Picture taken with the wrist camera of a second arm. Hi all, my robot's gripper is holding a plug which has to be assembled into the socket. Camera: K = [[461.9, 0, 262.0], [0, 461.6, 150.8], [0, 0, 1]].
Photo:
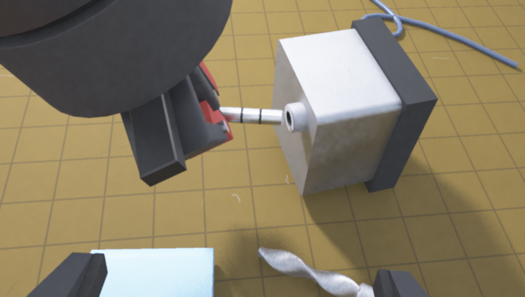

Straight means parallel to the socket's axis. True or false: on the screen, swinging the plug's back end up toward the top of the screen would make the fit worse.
True
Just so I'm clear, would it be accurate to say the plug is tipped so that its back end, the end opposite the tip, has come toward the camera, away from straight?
No
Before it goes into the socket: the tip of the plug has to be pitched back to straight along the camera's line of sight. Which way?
Away from the lens
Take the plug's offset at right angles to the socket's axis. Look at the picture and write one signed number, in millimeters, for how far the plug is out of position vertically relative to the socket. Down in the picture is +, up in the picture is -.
-0.7 mm
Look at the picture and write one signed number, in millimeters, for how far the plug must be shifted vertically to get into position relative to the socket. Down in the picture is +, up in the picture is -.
+0.7 mm
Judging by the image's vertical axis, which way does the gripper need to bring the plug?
Down
